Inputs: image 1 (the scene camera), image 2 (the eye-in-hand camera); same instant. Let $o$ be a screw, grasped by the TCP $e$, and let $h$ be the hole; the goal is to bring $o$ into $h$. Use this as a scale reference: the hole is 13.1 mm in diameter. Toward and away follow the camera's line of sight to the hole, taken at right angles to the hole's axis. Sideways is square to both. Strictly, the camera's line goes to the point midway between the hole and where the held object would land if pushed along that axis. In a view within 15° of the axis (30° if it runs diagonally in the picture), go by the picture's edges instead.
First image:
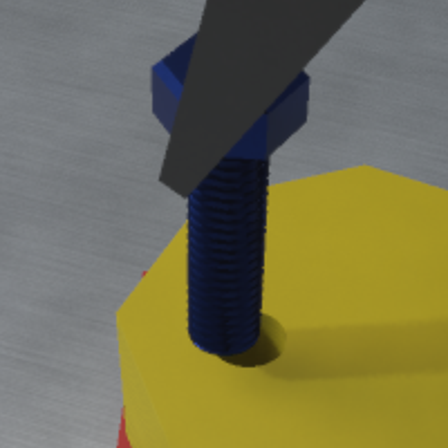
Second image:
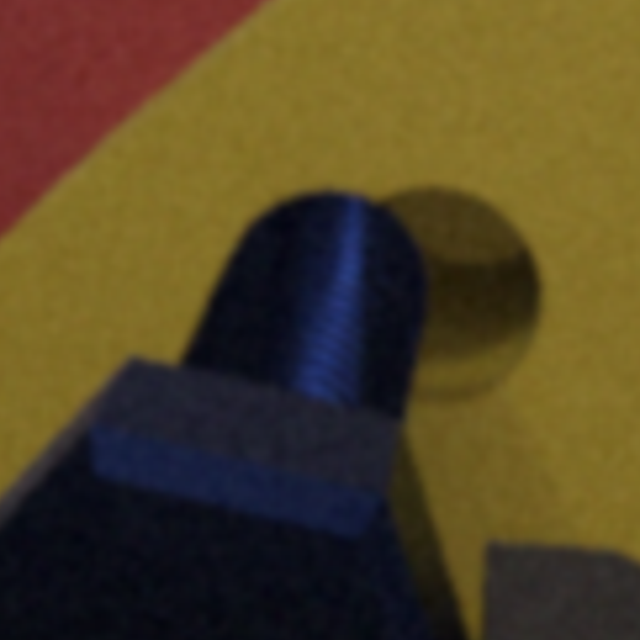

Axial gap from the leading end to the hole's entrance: 6 mm
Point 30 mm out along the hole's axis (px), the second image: (371, 491)
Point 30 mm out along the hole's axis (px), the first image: (249, 200)
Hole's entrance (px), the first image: (247, 338)
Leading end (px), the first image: (224, 332)
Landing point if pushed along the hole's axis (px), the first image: (224, 357)
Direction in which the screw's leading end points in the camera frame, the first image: [-0.06, 0.70, 0.71]
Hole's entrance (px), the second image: (433, 295)
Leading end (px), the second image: (328, 287)
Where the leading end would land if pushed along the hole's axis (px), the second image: (342, 257)

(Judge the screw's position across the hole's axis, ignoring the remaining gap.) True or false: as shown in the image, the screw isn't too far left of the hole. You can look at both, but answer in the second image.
False

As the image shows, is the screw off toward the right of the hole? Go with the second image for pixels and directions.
No
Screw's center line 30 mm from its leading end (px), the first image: (227, 184)
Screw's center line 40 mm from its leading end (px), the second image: (221, 600)

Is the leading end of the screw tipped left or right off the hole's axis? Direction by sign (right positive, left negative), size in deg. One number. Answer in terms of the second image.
-2

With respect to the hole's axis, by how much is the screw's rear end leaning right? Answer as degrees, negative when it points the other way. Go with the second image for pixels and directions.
+2
